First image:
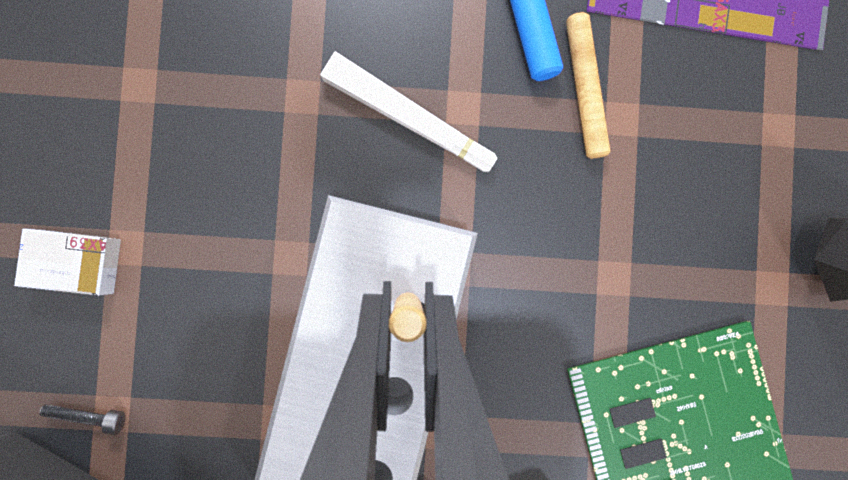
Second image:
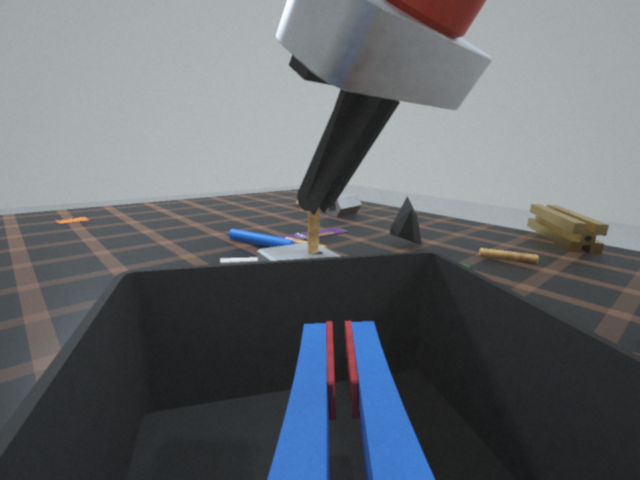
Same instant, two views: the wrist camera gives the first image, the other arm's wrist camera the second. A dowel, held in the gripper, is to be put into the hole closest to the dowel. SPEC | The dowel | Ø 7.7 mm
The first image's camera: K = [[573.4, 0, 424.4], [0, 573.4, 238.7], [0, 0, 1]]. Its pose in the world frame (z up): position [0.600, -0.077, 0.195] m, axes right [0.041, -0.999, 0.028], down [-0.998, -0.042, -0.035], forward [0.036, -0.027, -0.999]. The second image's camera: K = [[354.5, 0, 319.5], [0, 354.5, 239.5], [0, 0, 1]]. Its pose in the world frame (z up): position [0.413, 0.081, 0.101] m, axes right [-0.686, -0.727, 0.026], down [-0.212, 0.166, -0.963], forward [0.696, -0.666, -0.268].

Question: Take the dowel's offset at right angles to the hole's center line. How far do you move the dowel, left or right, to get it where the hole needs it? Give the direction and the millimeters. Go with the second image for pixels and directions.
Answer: 3.2 mm right
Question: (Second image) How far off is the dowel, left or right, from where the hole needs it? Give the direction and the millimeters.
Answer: 3.2 mm left
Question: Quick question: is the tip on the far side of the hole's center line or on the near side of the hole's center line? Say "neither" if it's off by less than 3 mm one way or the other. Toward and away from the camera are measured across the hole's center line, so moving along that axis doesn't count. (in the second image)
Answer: neither
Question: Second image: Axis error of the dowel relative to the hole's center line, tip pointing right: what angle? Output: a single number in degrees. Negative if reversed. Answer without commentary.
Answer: 0
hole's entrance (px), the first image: (415, 313)
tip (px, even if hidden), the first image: (407, 305)
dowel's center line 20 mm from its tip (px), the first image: (407, 311)
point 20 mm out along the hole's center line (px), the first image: (415, 321)
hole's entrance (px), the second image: (317, 252)
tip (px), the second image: (312, 252)
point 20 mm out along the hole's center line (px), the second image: (318, 224)
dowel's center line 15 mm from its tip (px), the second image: (313, 231)
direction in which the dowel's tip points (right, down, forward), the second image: [-0.03, 0.96, 0.27]
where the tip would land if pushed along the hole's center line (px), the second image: (312, 252)
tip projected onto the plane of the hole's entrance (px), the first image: (407, 305)
